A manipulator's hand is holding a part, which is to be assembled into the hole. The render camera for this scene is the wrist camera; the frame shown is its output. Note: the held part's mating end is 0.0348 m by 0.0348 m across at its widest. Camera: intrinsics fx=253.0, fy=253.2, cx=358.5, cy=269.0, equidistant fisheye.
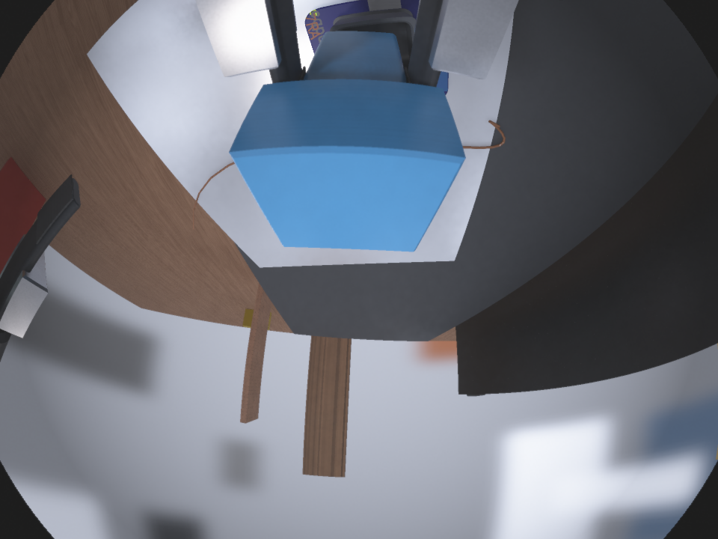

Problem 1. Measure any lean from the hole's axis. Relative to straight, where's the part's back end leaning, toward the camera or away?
It's leaning away from the camera.

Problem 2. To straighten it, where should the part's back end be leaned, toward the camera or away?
It should be leaned toward the camera.

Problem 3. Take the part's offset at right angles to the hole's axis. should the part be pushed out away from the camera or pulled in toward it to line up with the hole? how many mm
pulled in toward the camera, 1 mm

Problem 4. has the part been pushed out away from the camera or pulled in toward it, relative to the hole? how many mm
pushed out away from the camera, 1 mm

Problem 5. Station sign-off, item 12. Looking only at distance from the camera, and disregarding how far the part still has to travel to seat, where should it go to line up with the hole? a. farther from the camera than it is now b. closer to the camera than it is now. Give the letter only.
b

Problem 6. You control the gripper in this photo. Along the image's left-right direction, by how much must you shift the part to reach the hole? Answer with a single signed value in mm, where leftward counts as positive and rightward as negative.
-10 mm

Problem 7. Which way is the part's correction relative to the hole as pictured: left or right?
Right

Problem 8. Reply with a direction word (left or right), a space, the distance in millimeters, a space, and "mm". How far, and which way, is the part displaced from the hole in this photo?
left 10 mm

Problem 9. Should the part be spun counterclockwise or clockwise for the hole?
Counterclockwise
